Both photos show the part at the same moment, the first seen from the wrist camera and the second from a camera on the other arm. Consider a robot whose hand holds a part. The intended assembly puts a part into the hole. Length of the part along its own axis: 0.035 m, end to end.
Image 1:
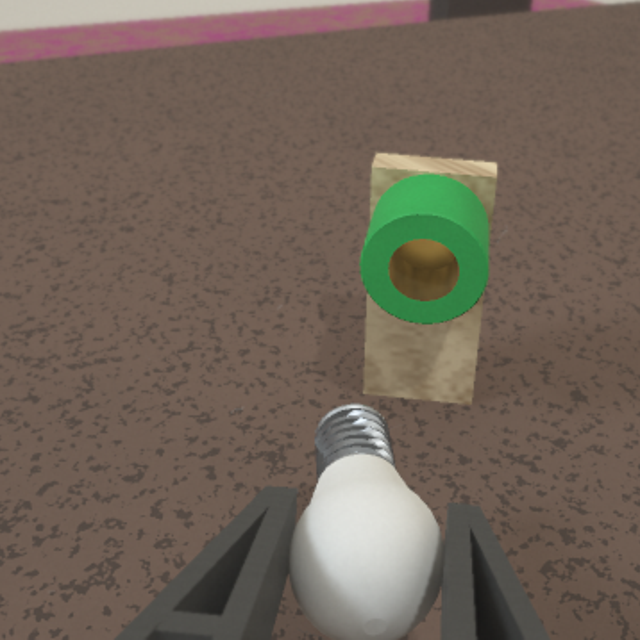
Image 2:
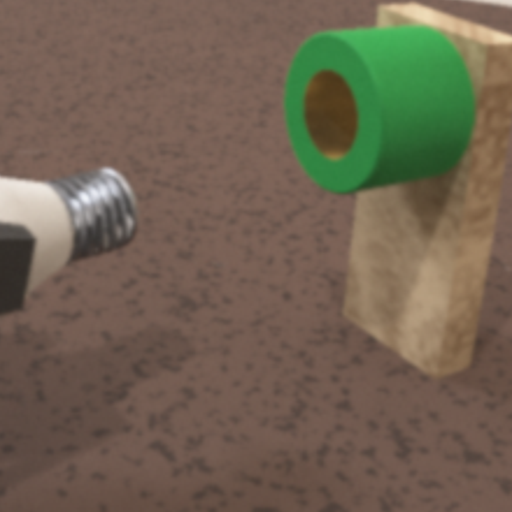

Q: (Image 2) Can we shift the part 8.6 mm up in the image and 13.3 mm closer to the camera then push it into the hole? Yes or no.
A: No. Tilt the part's tail end 4° up in the image and 13° farther from the camera, pivoting on its leading end. Then make that move, and push it straight in.
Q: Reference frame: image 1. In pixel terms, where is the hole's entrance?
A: (423, 270)
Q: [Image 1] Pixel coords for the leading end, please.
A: (351, 431)
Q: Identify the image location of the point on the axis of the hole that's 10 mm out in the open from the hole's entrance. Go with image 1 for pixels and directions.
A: (419, 298)
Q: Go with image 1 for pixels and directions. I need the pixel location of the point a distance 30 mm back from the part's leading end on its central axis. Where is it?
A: (370, 590)
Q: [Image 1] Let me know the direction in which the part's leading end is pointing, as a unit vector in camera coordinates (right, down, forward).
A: [-0.14, -0.42, 0.90]
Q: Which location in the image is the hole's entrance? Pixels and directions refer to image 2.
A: (329, 114)
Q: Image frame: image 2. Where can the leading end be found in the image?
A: (113, 207)
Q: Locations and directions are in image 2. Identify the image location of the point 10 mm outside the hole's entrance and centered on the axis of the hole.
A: (273, 121)
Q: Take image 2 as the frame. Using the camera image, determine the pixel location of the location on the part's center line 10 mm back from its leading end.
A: (57, 223)
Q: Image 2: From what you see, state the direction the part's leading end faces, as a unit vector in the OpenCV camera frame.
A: [0.65, -0.14, 0.75]
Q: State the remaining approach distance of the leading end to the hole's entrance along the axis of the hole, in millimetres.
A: 30.4 mm
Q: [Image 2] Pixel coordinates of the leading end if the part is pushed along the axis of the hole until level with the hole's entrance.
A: (288, 177)
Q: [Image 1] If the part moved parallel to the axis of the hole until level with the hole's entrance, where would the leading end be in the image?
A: (375, 326)
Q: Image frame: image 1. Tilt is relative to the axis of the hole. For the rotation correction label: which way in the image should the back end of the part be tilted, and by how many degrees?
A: Left, 13°
